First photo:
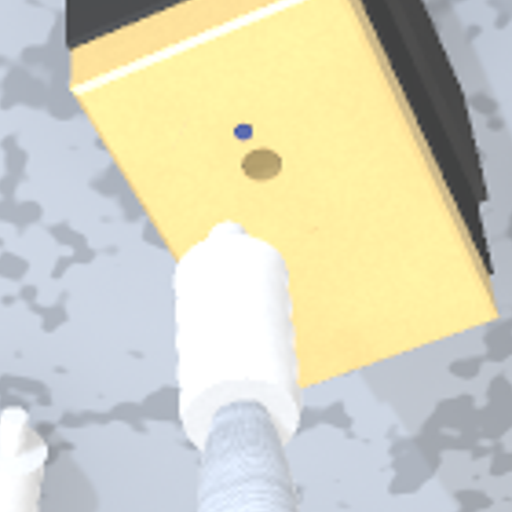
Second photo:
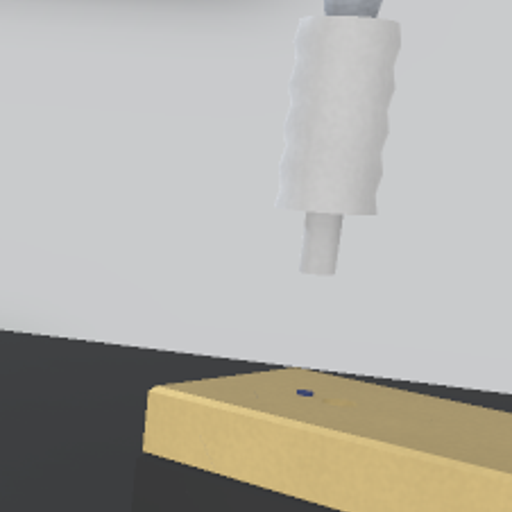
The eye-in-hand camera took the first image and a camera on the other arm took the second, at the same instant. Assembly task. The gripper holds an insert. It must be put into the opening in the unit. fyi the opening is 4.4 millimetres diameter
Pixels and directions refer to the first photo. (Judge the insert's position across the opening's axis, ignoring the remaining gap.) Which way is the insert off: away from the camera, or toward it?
toward

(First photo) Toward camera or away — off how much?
2.2 mm toward the camera.

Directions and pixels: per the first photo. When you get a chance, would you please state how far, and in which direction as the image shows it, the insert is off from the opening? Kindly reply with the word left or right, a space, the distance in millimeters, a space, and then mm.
left 4.2 mm

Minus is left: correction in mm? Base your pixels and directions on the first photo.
4.2 mm

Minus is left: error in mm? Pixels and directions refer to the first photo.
-4.2 mm
